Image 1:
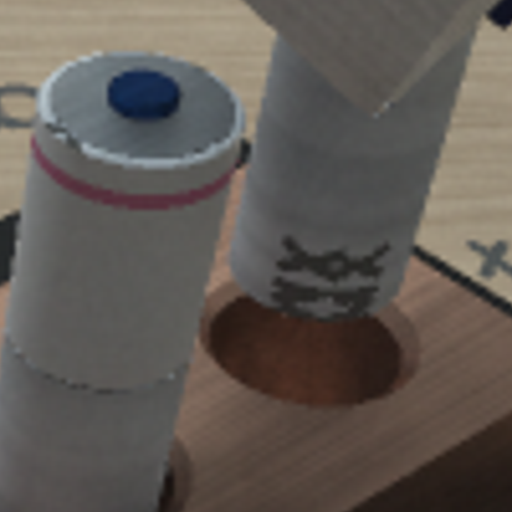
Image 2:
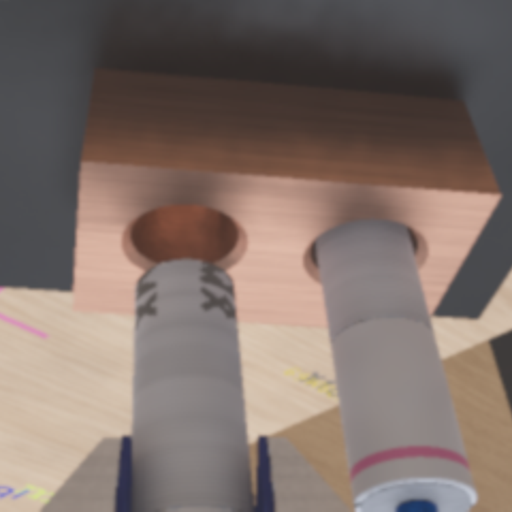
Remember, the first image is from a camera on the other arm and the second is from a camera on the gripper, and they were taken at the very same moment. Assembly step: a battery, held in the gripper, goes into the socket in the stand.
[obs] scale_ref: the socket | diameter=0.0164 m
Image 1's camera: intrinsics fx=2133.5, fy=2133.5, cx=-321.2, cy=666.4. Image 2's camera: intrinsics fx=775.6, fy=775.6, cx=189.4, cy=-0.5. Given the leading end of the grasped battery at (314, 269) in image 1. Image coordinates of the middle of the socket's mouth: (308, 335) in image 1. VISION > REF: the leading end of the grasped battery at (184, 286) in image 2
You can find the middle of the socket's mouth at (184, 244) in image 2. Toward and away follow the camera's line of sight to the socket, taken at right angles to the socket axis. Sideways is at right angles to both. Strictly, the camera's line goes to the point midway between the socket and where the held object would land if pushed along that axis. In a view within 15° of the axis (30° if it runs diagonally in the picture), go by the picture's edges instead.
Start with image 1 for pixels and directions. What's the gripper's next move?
Move the battery 1 mm to the right. Then push it straight in.
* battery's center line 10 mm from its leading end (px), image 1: (339, 170)
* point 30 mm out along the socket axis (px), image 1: (395, 20)
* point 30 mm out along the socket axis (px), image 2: (183, 462)
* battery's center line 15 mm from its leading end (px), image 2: (188, 392)
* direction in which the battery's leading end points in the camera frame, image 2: [-0.04, -0.61, 0.79]
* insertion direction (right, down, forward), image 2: [0.00, -0.62, 0.79]
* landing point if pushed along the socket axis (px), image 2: (184, 248)
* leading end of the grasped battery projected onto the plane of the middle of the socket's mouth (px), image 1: (297, 329)
